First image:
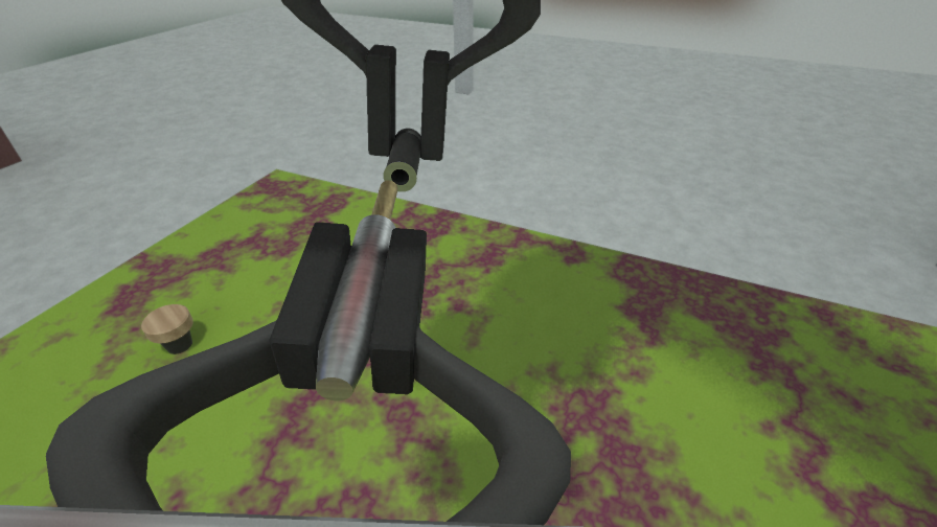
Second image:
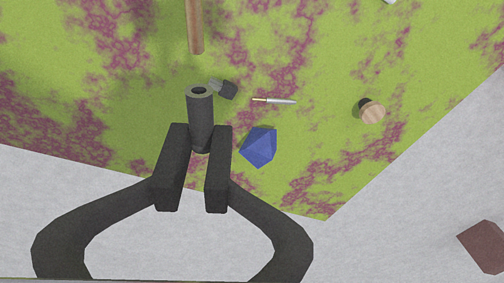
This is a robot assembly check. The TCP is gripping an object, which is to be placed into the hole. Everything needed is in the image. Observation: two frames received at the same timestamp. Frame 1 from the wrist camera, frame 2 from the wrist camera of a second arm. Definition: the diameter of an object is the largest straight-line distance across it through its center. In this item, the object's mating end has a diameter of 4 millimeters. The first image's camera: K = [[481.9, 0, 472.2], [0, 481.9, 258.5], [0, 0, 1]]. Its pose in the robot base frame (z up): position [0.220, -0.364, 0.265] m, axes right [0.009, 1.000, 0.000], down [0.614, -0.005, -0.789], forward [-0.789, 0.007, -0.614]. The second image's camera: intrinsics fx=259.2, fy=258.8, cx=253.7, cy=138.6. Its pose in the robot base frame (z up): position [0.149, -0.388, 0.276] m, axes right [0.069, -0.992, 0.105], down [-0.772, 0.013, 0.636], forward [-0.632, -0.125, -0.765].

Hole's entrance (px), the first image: [400, 177]
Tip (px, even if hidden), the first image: [389, 186]
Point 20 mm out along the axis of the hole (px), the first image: [389, 219]
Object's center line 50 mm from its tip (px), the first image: [343, 355]
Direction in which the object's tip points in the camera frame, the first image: [-0.01, -0.60, 0.80]
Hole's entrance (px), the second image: [198, 90]
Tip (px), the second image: [196, 52]
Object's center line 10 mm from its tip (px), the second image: [193, 9]
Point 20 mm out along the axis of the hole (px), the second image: [193, 19]
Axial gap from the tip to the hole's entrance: 13.2 mm
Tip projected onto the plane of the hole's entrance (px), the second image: [200, 98]
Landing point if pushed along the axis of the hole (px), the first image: [396, 161]
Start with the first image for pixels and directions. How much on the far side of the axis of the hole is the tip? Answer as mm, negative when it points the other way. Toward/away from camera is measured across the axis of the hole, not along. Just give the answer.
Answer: -3.9
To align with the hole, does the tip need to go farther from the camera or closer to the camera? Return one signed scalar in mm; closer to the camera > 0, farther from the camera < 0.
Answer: -3.9
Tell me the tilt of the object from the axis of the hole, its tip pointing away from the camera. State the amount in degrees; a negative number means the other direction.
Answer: 0
